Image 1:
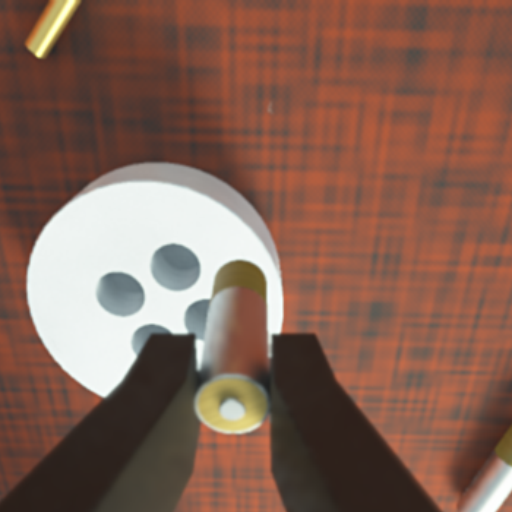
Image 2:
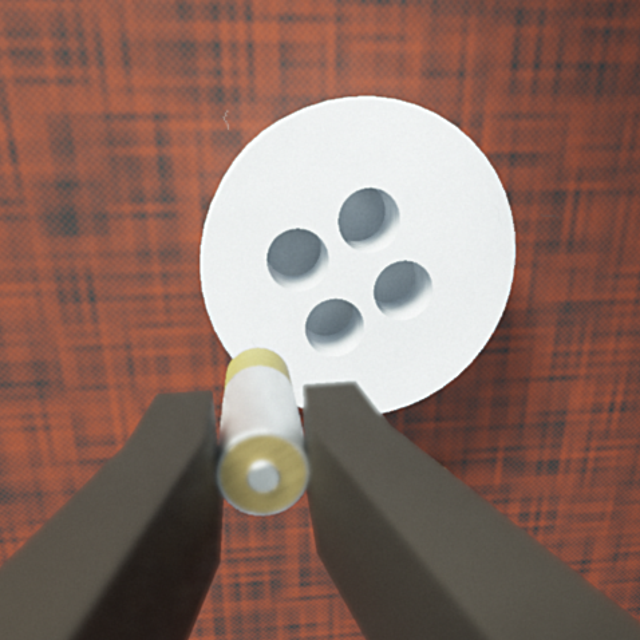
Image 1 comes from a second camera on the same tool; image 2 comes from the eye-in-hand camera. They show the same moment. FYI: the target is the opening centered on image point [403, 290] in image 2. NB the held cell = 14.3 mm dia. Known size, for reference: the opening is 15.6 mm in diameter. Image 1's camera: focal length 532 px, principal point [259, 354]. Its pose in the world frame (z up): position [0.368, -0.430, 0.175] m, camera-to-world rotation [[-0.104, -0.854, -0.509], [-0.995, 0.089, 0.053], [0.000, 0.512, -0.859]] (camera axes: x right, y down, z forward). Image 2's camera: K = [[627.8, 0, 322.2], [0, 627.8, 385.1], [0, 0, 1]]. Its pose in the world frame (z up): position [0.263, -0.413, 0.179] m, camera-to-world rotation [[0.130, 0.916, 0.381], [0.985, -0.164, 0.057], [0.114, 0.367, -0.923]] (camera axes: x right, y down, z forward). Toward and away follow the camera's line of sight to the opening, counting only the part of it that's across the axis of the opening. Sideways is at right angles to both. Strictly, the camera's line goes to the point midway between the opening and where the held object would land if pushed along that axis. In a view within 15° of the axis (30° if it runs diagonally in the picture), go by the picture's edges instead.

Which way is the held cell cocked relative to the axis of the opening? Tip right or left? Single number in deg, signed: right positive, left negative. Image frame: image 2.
-1
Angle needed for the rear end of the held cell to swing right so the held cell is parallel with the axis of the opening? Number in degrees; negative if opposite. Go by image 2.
-1
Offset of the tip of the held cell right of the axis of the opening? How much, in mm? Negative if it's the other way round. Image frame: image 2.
-40.2
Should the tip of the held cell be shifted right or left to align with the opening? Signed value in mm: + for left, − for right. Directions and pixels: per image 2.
-40.2
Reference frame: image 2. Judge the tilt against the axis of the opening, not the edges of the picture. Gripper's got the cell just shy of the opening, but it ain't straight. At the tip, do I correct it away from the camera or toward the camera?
Toward
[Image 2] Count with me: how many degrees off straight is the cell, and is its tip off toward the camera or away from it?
3 degrees, away from the camera.
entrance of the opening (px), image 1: [120, 294]
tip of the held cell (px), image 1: [240, 283]
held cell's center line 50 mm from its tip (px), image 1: [232, 406]
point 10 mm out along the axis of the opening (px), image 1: [112, 308]
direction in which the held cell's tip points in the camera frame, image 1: [0.00, -0.57, 0.82]
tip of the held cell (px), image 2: [258, 377]
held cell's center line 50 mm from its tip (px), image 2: [263, 474]
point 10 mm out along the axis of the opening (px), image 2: [412, 300]
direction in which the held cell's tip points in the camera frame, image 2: [-0.11, -0.31, 0.95]
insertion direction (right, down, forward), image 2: [-0.11, -0.37, 0.92]
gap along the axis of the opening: 21.3 mm
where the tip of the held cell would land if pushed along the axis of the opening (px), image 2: [256, 347]
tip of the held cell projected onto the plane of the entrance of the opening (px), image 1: [242, 254]
